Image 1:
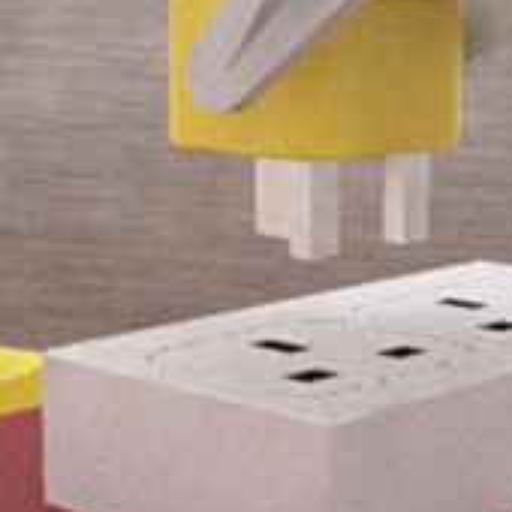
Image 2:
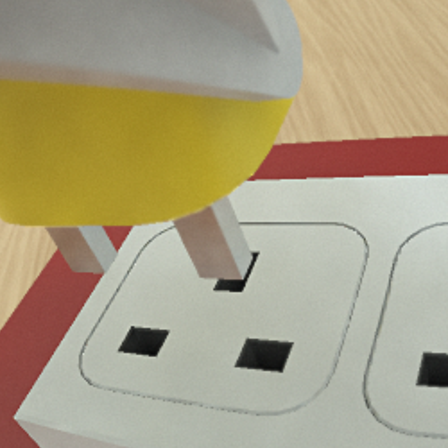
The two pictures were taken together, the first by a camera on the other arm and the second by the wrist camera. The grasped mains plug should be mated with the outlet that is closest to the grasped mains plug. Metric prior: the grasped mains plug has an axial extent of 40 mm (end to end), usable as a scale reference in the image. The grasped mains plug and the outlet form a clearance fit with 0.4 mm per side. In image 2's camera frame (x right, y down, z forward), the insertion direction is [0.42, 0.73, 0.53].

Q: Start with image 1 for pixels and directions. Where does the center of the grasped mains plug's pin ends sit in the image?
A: (316, 242)

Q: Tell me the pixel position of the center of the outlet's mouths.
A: (314, 353)

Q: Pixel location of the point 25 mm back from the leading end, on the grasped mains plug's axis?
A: (317, 85)

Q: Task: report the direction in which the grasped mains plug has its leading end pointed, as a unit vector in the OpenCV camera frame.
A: [-0.03, 0.98, 0.21]

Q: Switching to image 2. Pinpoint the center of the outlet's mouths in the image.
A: (221, 303)

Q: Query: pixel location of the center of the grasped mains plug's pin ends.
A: (183, 222)

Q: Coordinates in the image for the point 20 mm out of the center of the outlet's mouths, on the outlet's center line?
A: (180, 213)

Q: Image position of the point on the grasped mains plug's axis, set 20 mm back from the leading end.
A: (129, 111)

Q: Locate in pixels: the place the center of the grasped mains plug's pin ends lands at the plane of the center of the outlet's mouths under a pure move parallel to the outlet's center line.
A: (221, 304)

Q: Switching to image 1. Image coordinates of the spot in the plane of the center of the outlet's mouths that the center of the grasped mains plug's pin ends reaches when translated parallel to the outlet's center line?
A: (315, 354)

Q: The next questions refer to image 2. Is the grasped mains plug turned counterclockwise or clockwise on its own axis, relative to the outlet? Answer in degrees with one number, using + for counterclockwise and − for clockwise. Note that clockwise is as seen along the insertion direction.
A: 0
